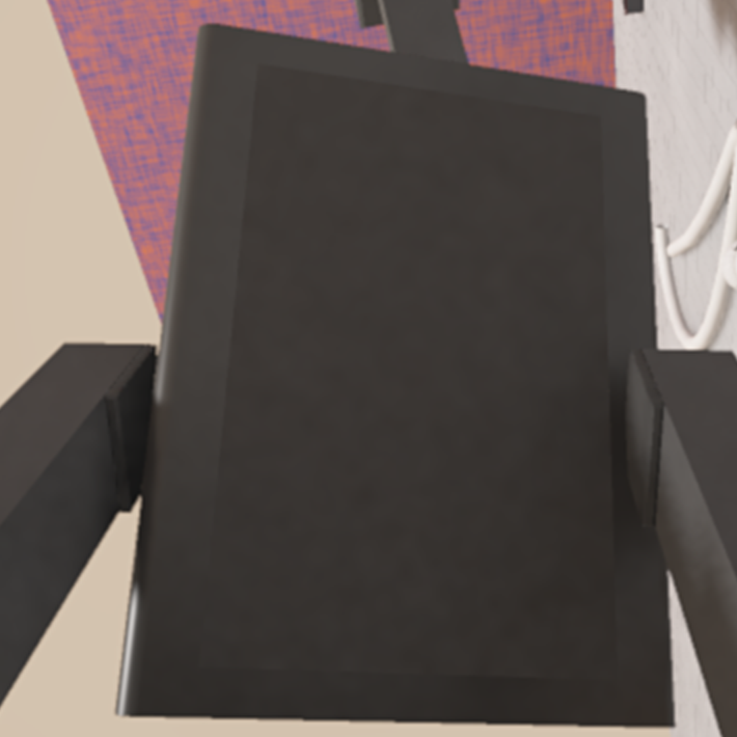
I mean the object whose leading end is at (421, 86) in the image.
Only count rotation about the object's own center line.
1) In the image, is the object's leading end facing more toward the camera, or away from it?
Away

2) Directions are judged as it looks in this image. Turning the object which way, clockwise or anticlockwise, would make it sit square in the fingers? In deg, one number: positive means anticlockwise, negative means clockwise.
+17.7

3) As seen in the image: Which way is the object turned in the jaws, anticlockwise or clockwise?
Clockwise

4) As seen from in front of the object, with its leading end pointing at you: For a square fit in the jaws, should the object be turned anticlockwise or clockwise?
Clockwise

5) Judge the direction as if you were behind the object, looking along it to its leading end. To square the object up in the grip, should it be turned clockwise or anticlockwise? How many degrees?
17.7 deg anticlockwise
